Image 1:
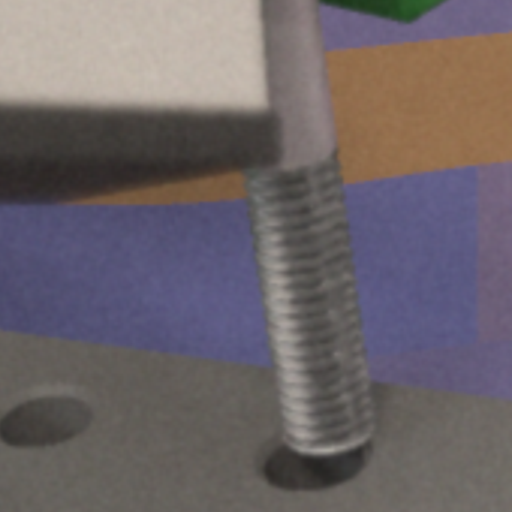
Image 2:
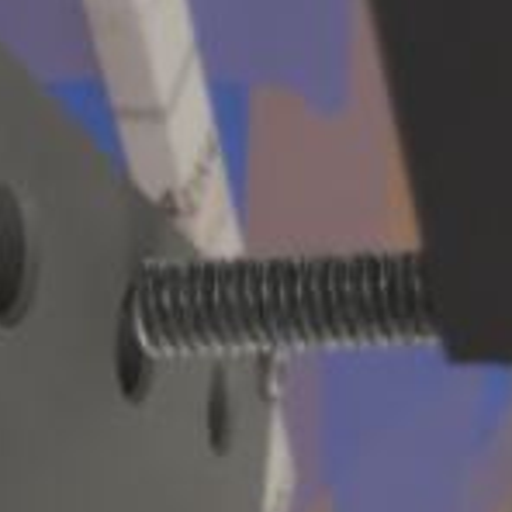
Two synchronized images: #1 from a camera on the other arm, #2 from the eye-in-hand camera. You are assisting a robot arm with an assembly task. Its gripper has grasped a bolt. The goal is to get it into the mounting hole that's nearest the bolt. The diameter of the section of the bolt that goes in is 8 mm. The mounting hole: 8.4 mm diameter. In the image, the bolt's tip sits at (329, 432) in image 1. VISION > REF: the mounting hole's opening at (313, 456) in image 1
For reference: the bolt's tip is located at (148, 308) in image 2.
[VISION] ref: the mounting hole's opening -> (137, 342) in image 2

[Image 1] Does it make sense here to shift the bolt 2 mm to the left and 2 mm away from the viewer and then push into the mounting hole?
No. That move goes the wrong way. Swing the bolt's rear end 4° toward the viewer, pivoting on its leading end. Move the bolt 2 mm to the left and 2 mm toward the viewer. Then push it straight in.
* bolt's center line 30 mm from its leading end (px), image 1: (280, 97)
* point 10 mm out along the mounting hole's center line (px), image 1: (297, 353)
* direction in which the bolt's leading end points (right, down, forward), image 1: [0.14, 0.88, 0.45]
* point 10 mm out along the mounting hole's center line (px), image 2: (264, 346)
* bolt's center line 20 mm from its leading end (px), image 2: (400, 296)
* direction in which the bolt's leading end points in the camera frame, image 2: [-0.99, 0.04, 0.11]
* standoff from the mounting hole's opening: 0 mm
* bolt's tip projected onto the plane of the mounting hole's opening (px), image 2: (142, 308)
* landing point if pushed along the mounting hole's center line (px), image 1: (330, 437)
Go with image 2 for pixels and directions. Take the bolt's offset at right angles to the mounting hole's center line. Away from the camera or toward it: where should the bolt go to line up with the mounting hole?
Toward it
